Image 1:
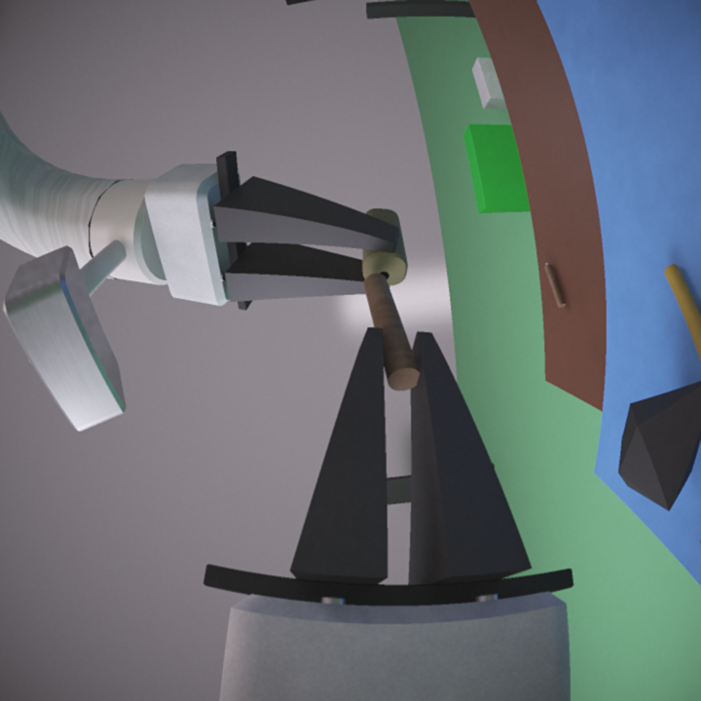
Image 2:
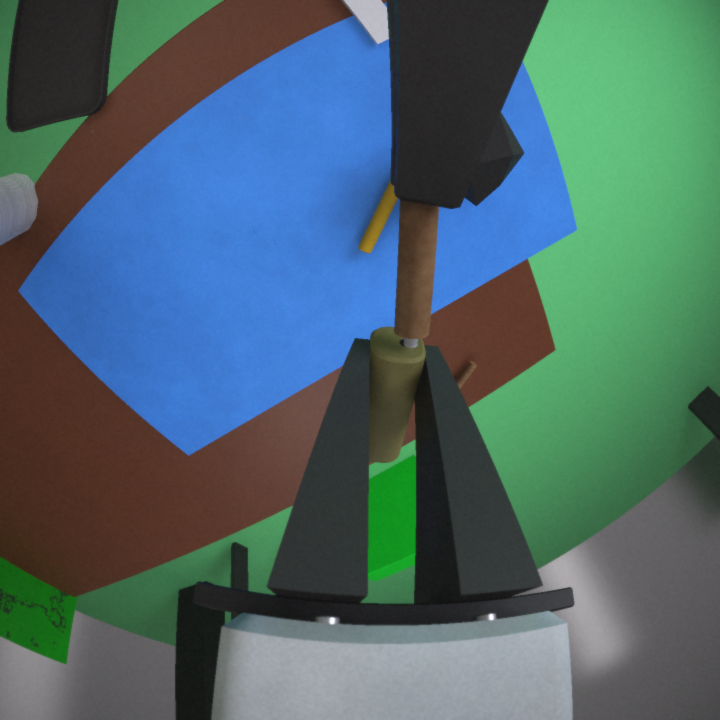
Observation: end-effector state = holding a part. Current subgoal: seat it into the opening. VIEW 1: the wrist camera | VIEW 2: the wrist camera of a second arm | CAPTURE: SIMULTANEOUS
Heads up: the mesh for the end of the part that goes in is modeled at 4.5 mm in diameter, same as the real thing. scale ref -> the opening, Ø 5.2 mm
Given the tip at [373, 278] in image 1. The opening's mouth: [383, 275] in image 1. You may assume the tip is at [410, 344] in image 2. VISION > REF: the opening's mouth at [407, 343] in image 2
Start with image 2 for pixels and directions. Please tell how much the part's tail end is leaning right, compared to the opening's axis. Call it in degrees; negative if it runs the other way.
-7
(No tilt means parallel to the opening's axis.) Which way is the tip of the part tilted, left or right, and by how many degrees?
Right, 7 degrees
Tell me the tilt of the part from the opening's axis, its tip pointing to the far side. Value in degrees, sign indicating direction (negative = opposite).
-6
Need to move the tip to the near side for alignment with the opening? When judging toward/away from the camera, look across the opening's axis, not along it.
No
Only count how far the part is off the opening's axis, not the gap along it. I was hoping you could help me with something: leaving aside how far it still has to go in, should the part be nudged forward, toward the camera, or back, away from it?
back
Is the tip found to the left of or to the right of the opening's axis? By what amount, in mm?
1.3 mm right
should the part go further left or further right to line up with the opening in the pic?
further left
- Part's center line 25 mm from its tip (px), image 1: [382, 308]
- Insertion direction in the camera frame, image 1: [0.03, -0.73, 0.69]
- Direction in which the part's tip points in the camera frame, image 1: [-0.10, -0.66, 0.74]
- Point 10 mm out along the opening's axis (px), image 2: [412, 317]
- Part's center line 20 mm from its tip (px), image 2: [414, 286]
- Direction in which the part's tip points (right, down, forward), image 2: [-0.01, 0.88, 0.48]
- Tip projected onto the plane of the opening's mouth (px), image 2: [409, 351]
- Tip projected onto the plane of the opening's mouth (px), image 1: [373, 275]
